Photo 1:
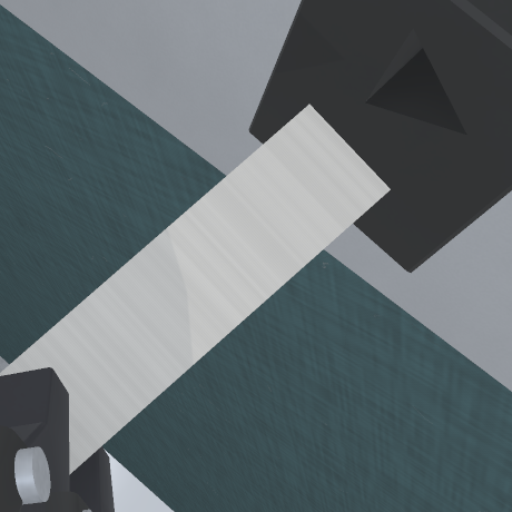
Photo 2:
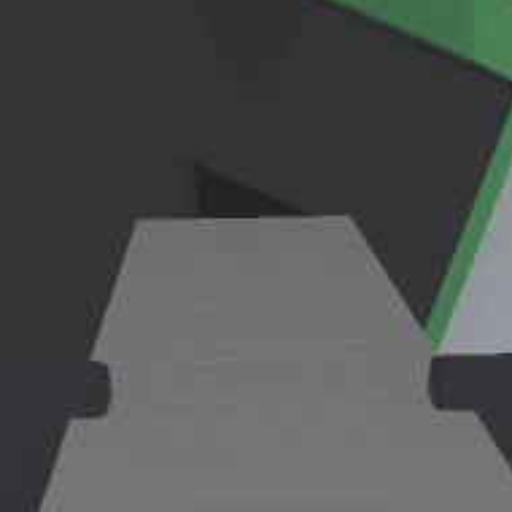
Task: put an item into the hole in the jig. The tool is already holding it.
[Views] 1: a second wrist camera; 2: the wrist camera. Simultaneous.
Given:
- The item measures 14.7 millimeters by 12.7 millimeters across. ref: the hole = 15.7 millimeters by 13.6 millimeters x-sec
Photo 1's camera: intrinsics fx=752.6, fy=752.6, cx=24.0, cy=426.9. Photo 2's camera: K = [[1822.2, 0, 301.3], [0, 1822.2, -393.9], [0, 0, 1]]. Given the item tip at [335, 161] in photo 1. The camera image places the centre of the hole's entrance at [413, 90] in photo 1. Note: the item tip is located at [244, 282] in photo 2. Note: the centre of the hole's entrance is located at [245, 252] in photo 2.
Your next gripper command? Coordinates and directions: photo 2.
Roll the item 24° clockwise, as seen from its tail end. Then slide it straight in.
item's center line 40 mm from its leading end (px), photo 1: [107, 362]
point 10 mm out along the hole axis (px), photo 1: [359, 141]
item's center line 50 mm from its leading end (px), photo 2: [265, 464]
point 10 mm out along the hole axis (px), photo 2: [243, 275]
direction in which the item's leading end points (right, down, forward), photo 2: [-0.05, 0.21, 0.98]
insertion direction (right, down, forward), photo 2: [-0.02, 0.18, 0.98]
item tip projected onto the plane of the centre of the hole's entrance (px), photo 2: [246, 249]
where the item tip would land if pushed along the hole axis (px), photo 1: [411, 89]
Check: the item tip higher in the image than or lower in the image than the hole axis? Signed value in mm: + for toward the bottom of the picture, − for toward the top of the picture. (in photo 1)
0
